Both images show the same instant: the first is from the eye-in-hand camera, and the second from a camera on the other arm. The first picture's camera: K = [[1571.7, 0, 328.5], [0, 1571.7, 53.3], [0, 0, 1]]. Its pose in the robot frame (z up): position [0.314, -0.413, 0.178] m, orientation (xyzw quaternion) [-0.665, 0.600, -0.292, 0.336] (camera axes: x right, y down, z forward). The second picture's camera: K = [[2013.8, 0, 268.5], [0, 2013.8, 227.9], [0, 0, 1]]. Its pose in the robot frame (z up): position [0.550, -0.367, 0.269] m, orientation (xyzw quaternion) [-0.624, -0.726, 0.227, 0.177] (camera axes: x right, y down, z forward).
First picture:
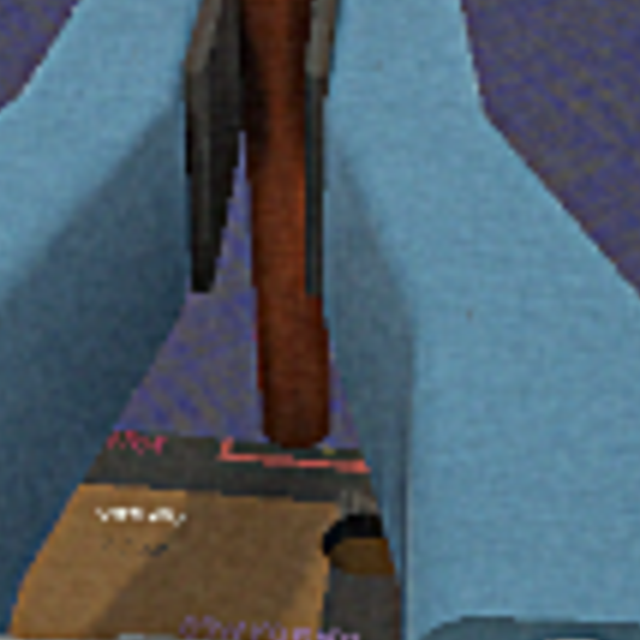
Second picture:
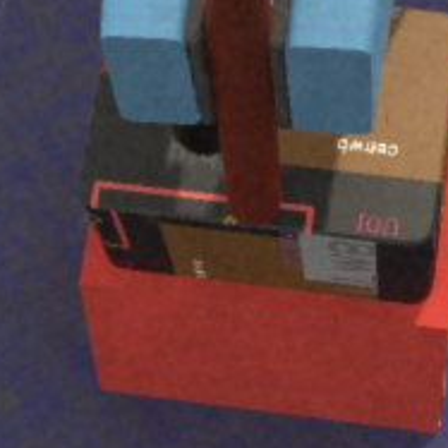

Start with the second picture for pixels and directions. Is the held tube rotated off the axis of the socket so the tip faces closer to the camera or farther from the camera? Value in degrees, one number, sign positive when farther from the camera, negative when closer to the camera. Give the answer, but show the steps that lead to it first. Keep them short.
If it were straight, the held tube would be seen about 21° from end-on
It's seen about 22° from end-on
Its rear end leans 22 - 21 = 1° farther from the camera, so its tip points closer to the camera
Answer: -1
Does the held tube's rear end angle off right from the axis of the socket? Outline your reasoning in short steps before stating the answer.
Tip at (254, 200)
50 mm back along its center line: (238, 15)
If it were straight, that would be at (219, 32)
The difference has a component of 23.1 px right
At about 9.78 px/mm, that's 23.1 / 9.78 = 2.4 mm
Its rear end leans asin(2.4 / 50) = 3° that way, so its tip points left
Answer: Yes
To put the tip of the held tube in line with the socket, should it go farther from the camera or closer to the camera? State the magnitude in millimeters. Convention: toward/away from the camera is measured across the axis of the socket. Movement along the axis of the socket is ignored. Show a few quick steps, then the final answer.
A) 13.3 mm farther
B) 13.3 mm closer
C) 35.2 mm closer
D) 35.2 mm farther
The second picture: tip at (254, 200), socket at (207, 121)
The first picture: tip at (296, 425), socket at (370, 540)
Let g be the gap along the axis, d the offset away from the second picture's camera, and s the offset to the right in the second picture
s ≈ 3.6 mm
In the second picture it looks -11.0 mm out along the axis: 0.39 g + 0.92 d - 0.02 s = -11.0
In the first picture it looks 10.2 mm out along the axis: 0.76 g - 0.62 d - 0.19 s = 10.2
Solving: g = 3.4 mm, d = -13.3 mm
Answer: A
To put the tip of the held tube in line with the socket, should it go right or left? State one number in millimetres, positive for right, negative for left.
-3.6
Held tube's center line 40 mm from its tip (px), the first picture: (279, 45)
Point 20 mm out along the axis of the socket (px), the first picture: (375, 351)
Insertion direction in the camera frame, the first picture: [-0.01, 0.92, 0.39]
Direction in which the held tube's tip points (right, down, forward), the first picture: [0.03, 0.90, 0.43]
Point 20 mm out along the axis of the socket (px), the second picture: (191, 58)
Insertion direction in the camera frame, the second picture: [0.06, 0.33, 0.94]
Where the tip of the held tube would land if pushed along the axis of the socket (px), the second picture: (255, 210)
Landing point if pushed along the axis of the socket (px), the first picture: (296, 455)
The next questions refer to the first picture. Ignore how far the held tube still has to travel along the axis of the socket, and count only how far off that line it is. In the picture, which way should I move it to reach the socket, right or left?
right
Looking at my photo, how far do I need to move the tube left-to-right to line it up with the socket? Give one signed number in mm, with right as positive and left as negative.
+6.9 mm
